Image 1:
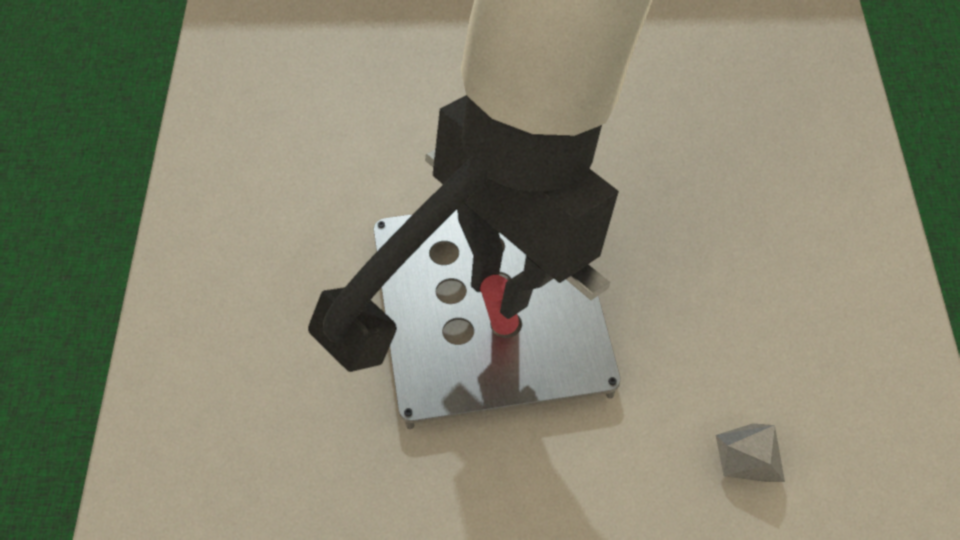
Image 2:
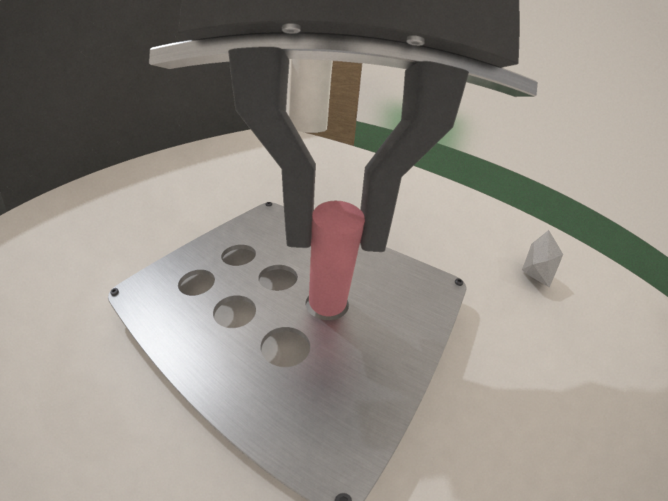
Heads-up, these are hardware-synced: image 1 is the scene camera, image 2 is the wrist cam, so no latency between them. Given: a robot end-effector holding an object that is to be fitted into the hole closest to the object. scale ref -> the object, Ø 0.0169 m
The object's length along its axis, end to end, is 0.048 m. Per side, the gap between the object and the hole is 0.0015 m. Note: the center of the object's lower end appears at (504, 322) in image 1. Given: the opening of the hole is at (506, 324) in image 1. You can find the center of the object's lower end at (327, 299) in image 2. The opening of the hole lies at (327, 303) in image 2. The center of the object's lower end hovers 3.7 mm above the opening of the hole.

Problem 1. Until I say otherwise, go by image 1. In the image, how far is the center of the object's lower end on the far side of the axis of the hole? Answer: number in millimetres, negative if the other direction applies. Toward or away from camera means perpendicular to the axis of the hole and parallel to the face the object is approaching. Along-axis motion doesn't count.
-0.9

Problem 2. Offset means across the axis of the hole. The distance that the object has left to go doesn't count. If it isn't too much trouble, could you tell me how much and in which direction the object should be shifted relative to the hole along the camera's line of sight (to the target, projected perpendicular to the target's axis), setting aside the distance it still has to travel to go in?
0.9 mm away from the camera

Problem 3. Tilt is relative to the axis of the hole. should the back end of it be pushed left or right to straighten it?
right

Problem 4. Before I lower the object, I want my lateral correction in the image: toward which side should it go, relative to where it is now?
The right.

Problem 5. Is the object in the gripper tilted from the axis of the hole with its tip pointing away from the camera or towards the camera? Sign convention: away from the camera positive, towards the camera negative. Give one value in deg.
+8

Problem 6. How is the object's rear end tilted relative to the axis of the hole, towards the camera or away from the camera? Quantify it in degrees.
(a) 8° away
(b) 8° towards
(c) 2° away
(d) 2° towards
b
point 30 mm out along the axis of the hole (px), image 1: (506, 297)
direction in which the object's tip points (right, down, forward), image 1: [0.14, 0.45, 0.88]
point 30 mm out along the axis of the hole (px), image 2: (332, 250)
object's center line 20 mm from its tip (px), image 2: (331, 271)
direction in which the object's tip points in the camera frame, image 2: [-0.09, 0.69, 0.72]
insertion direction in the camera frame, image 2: [-0.08, 0.81, 0.58]
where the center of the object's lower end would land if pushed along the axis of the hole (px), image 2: (327, 305)
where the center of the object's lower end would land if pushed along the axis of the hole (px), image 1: (504, 325)
